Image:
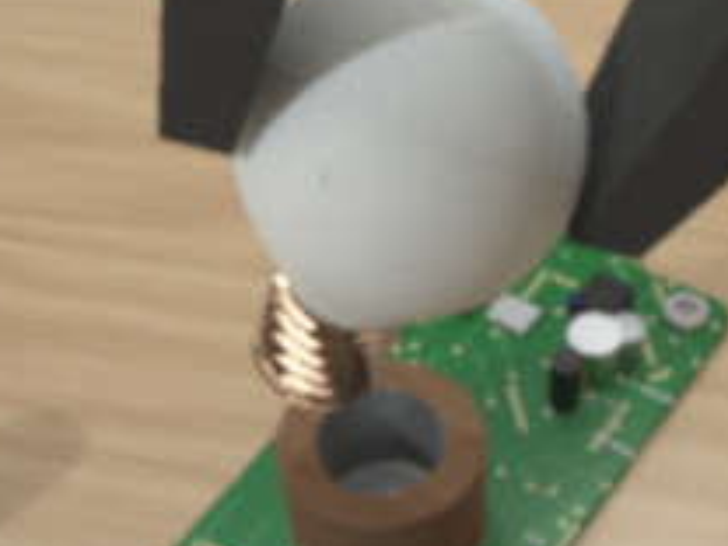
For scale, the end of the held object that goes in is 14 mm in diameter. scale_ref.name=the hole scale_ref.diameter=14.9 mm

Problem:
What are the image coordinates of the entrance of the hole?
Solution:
(380, 440)
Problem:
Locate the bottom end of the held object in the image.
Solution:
(313, 357)
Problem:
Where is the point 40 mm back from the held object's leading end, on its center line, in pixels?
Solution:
(440, 73)
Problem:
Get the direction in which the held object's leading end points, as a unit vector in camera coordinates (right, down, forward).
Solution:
[-0.32, 0.52, 0.80]
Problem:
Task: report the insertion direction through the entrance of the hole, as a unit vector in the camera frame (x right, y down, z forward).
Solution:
[0.04, 0.58, 0.81]
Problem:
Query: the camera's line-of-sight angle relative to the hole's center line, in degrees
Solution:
38 deg
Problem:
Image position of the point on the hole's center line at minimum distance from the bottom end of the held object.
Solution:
(371, 358)
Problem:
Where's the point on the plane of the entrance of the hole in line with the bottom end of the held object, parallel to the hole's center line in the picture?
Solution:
(326, 439)
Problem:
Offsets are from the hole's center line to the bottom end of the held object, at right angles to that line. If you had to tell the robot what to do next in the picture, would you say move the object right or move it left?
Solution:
I'd say move it right.
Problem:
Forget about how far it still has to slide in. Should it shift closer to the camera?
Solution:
Yes
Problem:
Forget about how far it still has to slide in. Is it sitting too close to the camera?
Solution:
No
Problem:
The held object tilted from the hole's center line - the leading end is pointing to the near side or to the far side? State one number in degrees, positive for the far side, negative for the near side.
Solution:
6
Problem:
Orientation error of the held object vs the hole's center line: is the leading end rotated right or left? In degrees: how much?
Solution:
left, 20 deg
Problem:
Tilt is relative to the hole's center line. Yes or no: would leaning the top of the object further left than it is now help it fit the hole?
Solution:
yes
